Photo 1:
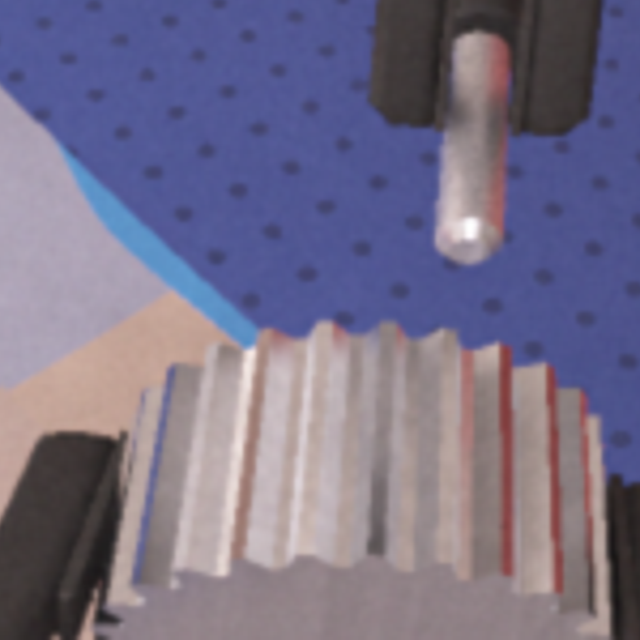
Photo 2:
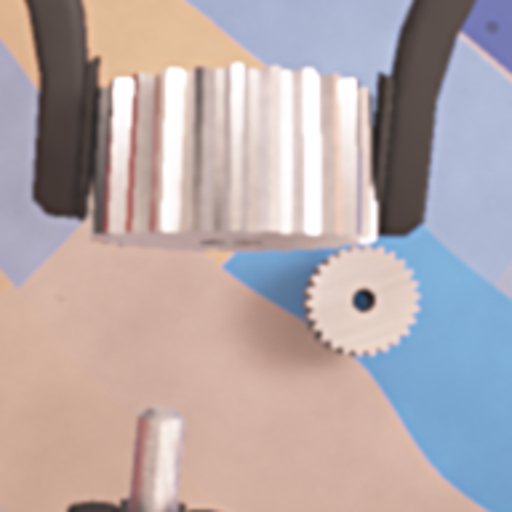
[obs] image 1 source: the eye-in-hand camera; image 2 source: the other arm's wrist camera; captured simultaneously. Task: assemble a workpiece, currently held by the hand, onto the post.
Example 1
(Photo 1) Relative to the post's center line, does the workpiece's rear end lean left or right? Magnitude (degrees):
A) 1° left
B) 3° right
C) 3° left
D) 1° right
B
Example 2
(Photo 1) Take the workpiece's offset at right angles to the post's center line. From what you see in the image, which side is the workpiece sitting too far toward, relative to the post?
The left
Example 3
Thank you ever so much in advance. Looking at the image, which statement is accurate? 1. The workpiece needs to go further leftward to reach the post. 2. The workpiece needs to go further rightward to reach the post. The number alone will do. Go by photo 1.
2
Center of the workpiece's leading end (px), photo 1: (365, 453)
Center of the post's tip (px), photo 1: (468, 251)
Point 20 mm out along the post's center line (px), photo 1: (455, 440)
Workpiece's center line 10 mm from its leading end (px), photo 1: (358, 562)
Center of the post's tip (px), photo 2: (162, 408)
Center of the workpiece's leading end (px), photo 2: (231, 242)
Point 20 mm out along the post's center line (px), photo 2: (176, 255)
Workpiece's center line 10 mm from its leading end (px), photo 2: (232, 166)
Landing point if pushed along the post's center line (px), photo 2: (217, 412)
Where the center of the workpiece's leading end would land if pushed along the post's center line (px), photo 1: (390, 243)
